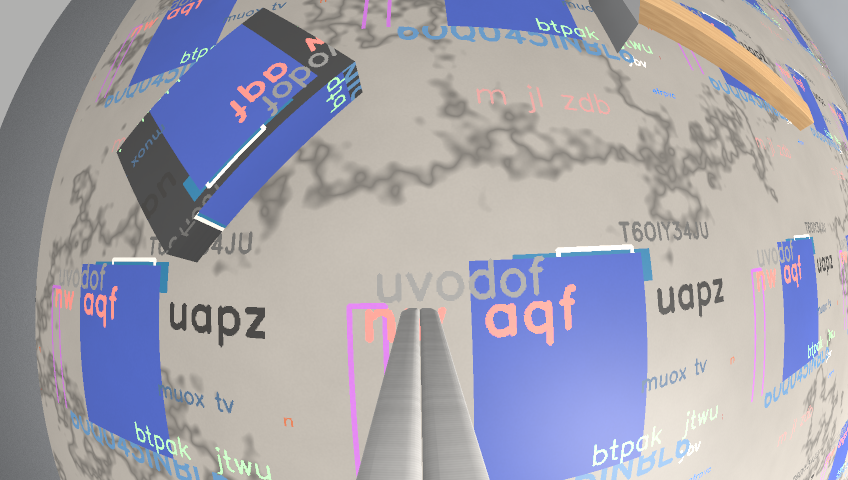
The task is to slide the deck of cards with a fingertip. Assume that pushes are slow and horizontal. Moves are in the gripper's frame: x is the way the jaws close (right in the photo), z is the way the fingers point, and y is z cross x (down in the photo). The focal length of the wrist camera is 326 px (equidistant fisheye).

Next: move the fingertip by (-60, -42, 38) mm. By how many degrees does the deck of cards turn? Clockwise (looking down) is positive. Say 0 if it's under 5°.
0

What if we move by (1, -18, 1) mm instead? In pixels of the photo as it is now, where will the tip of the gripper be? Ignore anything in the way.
(423, 251)

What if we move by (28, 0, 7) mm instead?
(516, 293)
